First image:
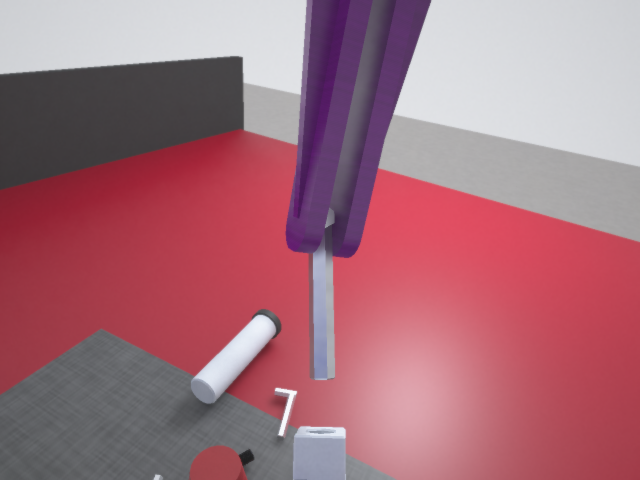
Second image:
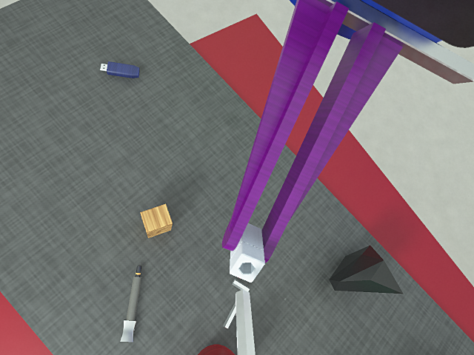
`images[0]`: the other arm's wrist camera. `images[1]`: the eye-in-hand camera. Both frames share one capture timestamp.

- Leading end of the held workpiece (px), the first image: [322, 379]
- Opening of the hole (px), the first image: [320, 431]
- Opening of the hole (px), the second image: [247, 268]
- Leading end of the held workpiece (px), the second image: [242, 294]
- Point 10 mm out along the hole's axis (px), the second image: [247, 286]
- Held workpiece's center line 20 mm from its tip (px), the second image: [245, 339]
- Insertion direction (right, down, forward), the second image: [0.02, -0.42, 0.91]
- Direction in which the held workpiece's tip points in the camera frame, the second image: [-0.03, -0.39, 0.92]
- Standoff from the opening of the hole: 11 mm
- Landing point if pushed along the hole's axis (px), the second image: [242, 275]
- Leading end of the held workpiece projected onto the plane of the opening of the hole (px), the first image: [321, 428]
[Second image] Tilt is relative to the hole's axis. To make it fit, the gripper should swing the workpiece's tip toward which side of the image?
Right
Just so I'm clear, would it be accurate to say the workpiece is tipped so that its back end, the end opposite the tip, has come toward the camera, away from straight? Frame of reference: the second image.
Yes
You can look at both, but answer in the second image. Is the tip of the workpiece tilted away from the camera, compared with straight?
Yes
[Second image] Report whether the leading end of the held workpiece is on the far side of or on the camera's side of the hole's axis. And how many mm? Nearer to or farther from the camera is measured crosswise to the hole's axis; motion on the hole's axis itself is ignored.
Far side, 3 mm
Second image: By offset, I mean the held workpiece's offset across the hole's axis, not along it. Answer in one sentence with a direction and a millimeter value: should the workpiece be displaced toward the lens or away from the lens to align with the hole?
It should be displaced 3 mm toward the lens.
